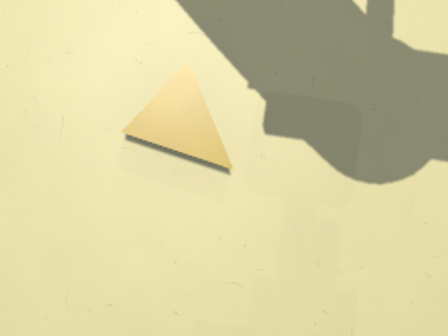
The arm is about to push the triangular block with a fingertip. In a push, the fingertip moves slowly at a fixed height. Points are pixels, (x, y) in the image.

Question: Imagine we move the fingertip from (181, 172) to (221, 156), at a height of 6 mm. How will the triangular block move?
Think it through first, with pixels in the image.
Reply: In the image, it goes mostly right.
The center of mass is at (180, 120).
The push's line passes below the center of mass.
Pushing right, below the center of mass, turns it counterclockwise.
Answer: It slides, and turns counterclockwise by about 25° (seen from above).
